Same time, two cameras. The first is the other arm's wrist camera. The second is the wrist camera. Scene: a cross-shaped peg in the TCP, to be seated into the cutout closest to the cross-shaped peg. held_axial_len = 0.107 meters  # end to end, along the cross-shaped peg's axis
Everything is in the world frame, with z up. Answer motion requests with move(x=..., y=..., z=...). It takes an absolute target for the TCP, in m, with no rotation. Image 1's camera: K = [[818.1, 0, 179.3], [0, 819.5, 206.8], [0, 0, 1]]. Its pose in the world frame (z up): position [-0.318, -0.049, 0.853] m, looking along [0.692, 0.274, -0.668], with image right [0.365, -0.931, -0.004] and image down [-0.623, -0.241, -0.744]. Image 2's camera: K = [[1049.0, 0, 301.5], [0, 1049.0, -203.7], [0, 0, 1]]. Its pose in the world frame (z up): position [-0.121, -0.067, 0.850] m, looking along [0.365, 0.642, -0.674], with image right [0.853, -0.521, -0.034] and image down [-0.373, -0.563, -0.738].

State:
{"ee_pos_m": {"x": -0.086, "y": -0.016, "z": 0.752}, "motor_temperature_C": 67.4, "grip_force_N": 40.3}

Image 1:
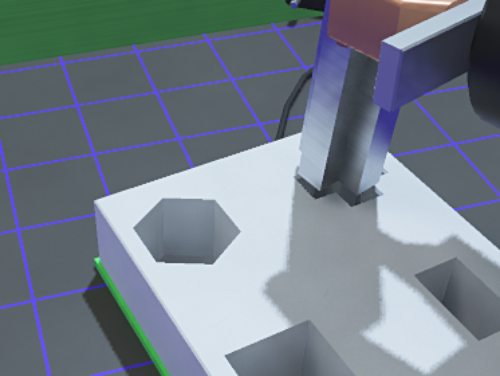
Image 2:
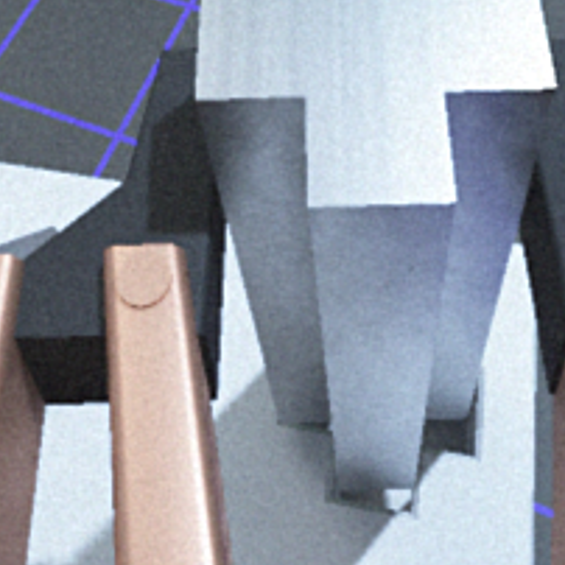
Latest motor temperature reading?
67.4 C

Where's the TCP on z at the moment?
0.752

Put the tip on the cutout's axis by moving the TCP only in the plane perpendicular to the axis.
move(x=-0.084, y=-0.017, z=0.752)
